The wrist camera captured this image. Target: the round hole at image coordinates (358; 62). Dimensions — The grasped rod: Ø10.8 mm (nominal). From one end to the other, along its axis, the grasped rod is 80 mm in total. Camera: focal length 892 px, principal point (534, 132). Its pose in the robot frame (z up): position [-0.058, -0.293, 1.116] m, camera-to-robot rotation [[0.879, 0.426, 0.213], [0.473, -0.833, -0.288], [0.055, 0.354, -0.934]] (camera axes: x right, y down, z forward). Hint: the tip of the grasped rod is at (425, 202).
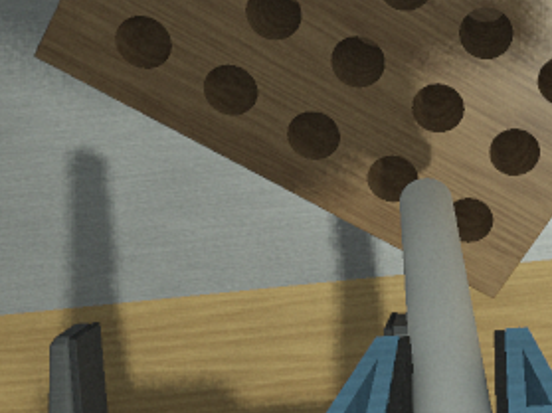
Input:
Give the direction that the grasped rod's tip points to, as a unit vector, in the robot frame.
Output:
[-0.11, -0.04, -0.99]
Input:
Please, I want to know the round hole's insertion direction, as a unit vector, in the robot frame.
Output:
[0.00, 0.00, -1.00]
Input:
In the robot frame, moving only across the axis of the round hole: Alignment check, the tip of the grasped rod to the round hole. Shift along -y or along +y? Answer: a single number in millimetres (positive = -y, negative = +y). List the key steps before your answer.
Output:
Move right ≈ -21.3 mm, along [0.98, 0.19, 0.00]
Move to the far side ≈ -19.0 mm, along [0.19, -0.98, 0.00]
y: -21.3 × 0.19 + -19.0 × -0.98 = 14.6 mm
=> -14.6
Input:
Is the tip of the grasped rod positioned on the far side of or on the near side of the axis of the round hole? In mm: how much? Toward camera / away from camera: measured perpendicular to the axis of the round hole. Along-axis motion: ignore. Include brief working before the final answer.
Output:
Tip at (425, 202), round hole at (358, 62)
Gap along the axis ≈ 20.3 mm
Pushed straight in, it lands at (431, 164)
Its miss has a component of 79.8 px to the far side
Scale that way ≈ 4.21 px/mm
Offset = 79.8 / 4.21 = 19.0 mm
=> 19.0 mm to the far side
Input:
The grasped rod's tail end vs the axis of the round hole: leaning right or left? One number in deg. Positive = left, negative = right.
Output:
-6
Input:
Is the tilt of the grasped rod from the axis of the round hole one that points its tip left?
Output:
Yes
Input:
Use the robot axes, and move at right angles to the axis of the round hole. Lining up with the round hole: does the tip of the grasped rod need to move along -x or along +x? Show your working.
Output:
Move right ≈ -21.3 mm, along [0.98, 0.19, 0.00]
Move to the far side ≈ -19.0 mm, along [0.19, -0.98, 0.00]
x: -21.3 × 0.98 + -19.0 × 0.19 = -24.5 mm
=> -x
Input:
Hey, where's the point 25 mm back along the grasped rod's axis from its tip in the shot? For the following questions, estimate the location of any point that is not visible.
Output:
(433, 262)
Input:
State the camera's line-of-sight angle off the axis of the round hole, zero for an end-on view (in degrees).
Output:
18
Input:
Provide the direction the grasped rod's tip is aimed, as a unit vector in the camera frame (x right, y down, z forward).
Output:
[-0.17, -0.37, 0.92]
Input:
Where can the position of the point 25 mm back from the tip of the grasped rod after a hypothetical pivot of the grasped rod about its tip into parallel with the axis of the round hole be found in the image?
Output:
(417, 261)
